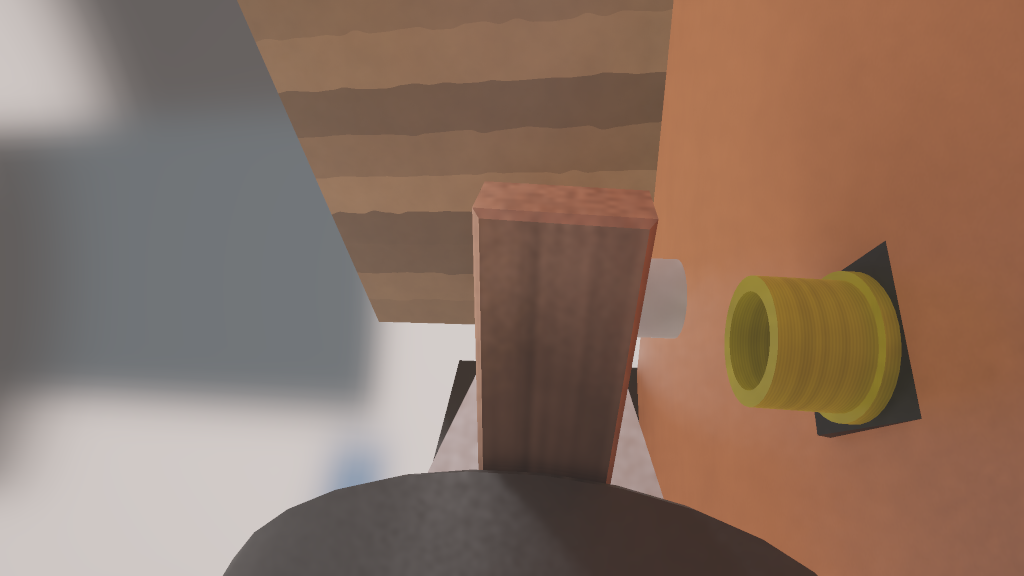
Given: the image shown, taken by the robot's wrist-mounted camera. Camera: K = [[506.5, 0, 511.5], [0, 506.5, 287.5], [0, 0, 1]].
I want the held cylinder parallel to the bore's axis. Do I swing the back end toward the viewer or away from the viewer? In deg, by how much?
away, 2 degrees

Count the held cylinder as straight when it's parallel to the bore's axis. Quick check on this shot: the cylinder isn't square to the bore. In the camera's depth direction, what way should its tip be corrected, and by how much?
Toward the camera, 2°

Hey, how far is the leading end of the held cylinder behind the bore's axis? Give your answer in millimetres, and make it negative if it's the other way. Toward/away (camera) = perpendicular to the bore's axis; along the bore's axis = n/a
24.3

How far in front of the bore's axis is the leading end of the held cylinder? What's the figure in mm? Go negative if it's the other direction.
-24.3

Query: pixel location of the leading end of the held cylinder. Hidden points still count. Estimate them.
(674, 298)

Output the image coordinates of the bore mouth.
(747, 340)

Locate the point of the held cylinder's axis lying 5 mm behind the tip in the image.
(655, 298)

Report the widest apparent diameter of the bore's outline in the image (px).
99 px

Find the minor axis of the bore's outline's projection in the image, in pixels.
40 px

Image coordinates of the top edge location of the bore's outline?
(750, 291)

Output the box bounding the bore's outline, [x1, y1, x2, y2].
[729, 291, 769, 390]

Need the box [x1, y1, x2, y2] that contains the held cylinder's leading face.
[663, 259, 687, 338]

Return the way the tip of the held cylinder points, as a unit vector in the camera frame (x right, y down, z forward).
[1.00, 0.03, -0.02]

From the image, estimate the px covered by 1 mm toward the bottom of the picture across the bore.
4.6

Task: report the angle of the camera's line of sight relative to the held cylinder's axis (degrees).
74 degrees

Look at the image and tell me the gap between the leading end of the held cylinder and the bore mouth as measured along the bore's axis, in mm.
10.0 mm

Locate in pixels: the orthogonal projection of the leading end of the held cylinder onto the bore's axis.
(701, 337)

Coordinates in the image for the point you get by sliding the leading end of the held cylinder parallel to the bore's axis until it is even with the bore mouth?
(712, 301)
